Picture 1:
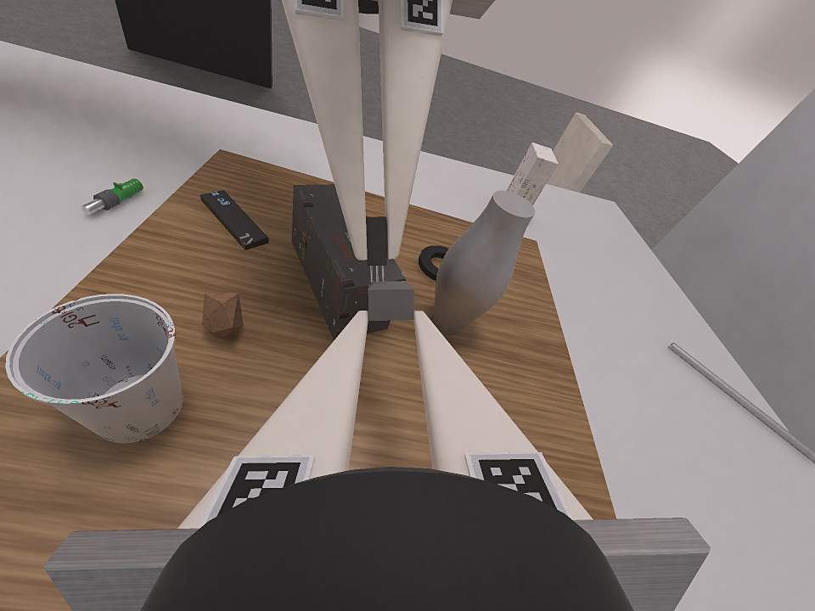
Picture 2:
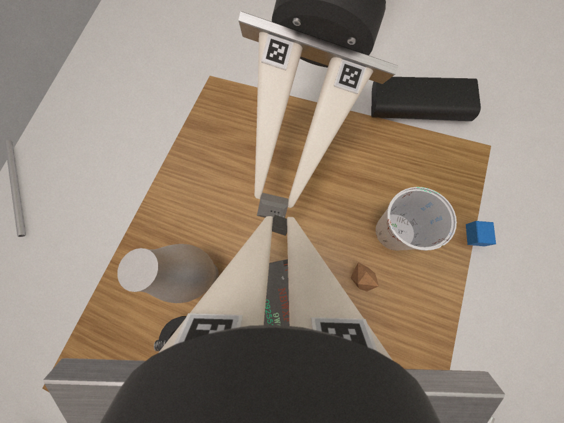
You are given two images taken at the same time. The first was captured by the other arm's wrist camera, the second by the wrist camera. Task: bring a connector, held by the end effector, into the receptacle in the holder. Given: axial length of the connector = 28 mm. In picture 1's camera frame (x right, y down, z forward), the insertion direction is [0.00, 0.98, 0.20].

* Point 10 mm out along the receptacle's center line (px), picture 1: (385, 260)
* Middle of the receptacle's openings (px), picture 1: (385, 282)
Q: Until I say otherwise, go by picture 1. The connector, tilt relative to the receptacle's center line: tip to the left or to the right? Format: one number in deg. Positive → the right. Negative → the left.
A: 0.4
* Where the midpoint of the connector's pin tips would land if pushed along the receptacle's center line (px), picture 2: (279, 214)
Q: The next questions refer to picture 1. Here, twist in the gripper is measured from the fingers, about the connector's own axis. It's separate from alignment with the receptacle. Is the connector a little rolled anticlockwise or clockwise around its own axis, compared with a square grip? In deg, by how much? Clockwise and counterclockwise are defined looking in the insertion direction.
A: Hard to tell from this view: probably between 28.0° clockwise and 2.0° anticlockwise. I'd look again from closer, or from another side.
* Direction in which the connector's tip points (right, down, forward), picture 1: [0.00, 0.96, 0.28]
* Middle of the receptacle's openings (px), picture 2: (275, 212)
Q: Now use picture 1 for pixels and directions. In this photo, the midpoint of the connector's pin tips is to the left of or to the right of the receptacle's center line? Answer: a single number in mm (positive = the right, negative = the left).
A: -4
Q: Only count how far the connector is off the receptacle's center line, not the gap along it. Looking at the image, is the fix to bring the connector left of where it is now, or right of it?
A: The fix is to bring it right.
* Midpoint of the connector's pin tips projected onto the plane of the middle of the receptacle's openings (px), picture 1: (377, 282)
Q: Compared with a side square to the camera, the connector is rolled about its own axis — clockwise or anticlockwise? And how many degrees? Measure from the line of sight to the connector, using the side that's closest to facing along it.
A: Unclear from this view: probably between 24.0° clockwise and 10.0° anticlockwise. A closer look or another angle would help.
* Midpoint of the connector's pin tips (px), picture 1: (377, 281)
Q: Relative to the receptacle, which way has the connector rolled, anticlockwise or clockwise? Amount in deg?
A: Can't tell exactly from this view: somewhere between 30.0° clockwise and 1.0° clockwise. I'd look again from closer, or from another side.
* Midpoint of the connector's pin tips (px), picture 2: (279, 215)
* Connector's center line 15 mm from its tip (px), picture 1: (376, 248)
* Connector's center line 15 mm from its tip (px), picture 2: (279, 222)
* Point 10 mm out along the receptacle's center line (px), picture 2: (274, 218)
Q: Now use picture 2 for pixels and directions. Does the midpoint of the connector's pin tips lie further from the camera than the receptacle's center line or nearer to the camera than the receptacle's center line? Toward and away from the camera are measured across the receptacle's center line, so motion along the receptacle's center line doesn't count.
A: Further
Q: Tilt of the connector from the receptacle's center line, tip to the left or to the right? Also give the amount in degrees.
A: Left, 1.2°
